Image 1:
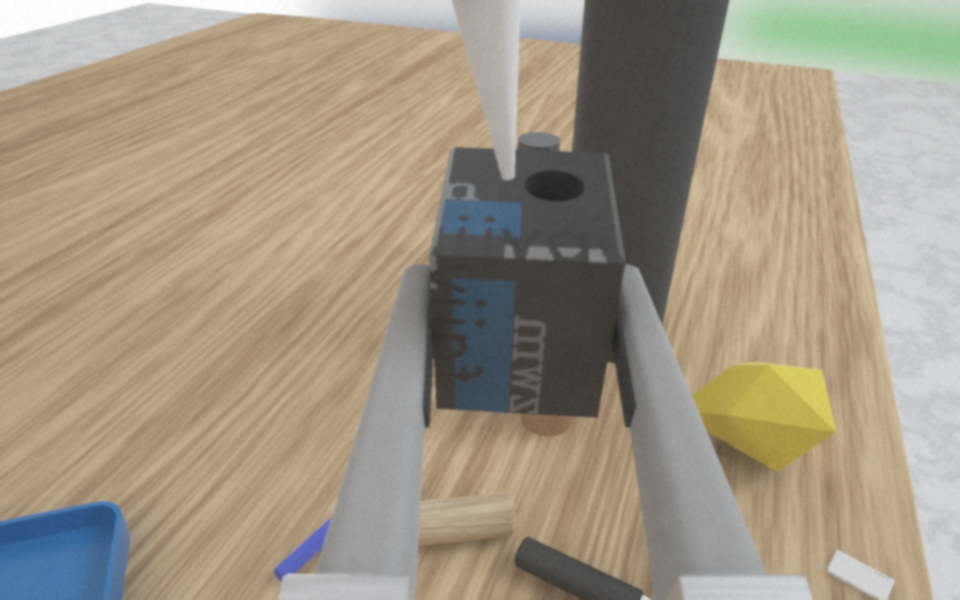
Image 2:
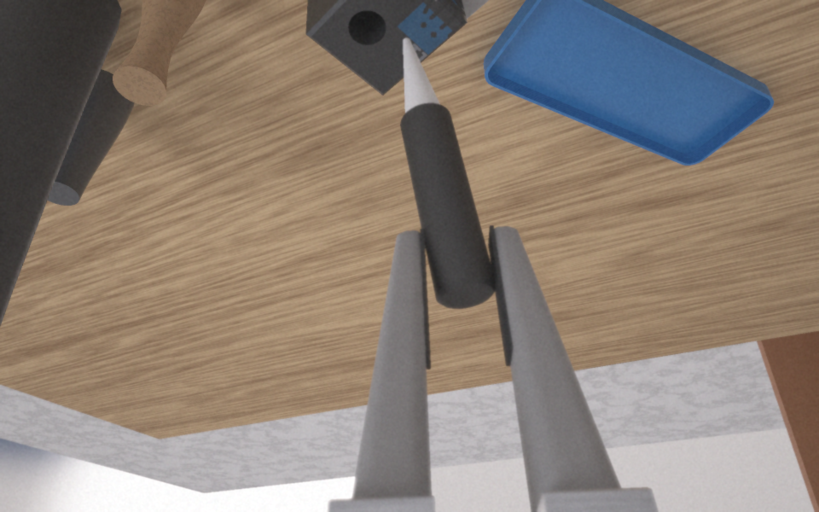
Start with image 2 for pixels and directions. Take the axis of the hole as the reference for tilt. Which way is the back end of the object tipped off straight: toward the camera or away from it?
The back end is tipped away from the camera.

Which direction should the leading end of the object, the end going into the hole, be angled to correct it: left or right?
right

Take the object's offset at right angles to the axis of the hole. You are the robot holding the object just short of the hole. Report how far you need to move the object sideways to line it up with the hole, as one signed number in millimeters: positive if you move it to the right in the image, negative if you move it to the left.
-11.9 mm

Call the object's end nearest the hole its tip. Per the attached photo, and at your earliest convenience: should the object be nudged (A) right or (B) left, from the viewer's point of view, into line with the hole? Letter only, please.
B

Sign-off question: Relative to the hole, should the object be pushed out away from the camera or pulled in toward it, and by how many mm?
In toward the camera, 1.8 mm

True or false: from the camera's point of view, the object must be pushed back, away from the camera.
False

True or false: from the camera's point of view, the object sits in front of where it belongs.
False
